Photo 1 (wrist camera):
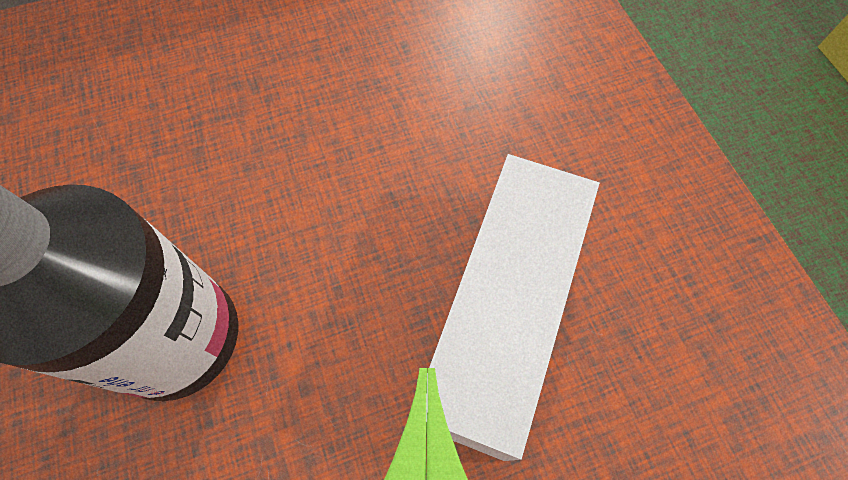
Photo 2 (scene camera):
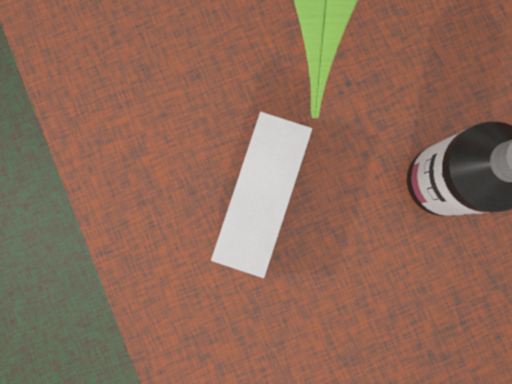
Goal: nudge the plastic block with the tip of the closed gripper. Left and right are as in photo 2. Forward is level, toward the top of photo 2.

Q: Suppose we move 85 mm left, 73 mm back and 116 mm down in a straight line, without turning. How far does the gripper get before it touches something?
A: About 90 mm
